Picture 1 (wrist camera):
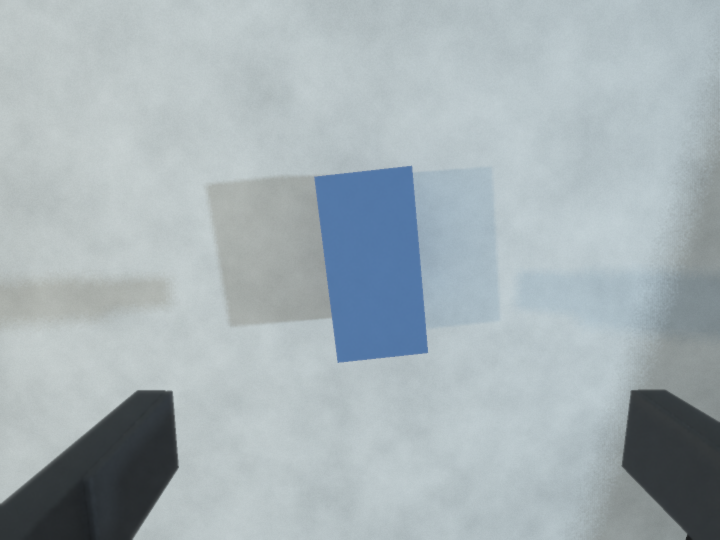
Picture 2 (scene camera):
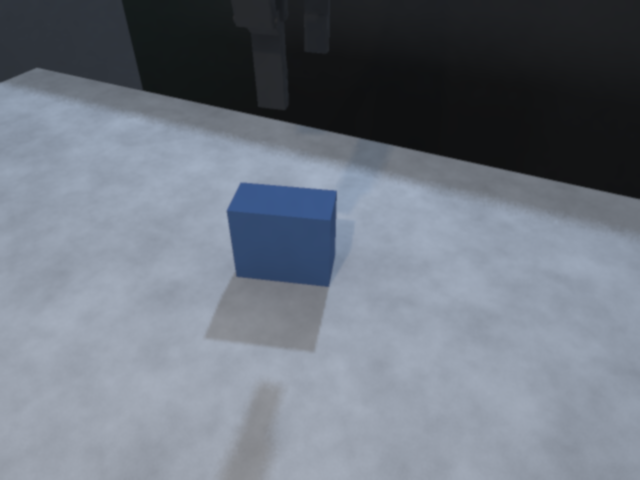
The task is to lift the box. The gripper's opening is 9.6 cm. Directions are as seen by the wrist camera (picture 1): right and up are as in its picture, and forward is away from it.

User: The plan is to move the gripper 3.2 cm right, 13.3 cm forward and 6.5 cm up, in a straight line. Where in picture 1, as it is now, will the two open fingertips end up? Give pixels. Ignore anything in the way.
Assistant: [346, 210] and [529, 211]

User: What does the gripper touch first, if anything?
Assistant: The box

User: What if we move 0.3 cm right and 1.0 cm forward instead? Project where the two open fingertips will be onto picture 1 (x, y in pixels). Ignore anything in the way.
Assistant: [208, 414] and [614, 413]
